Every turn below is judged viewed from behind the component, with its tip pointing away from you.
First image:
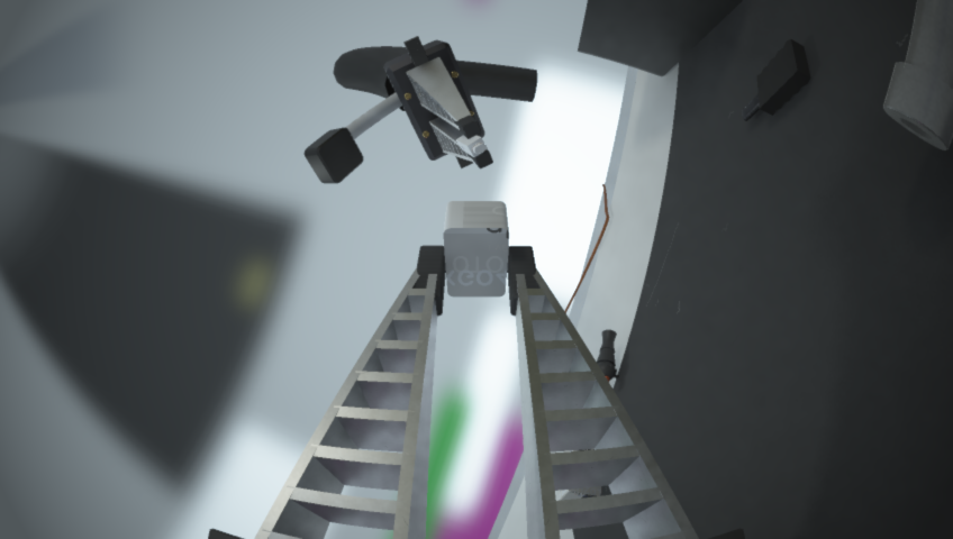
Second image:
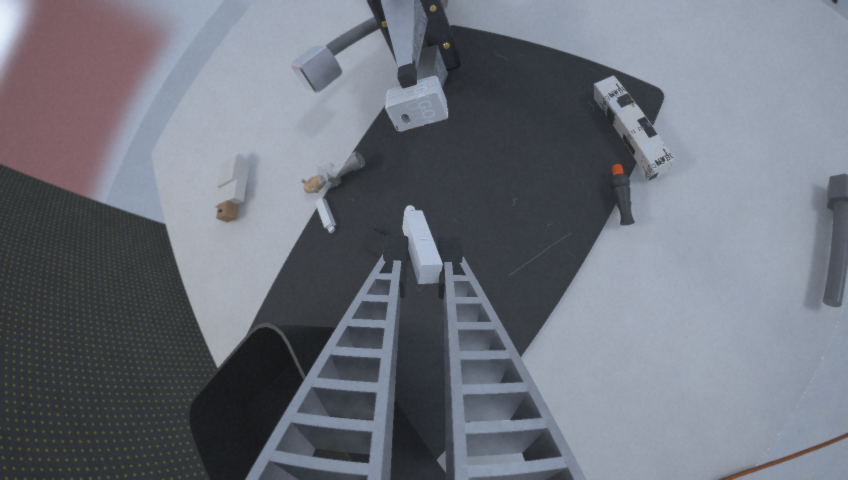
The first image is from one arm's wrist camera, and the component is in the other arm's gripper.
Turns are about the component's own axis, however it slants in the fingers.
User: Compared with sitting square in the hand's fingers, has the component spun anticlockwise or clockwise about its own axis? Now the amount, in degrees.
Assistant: 7° clockwise
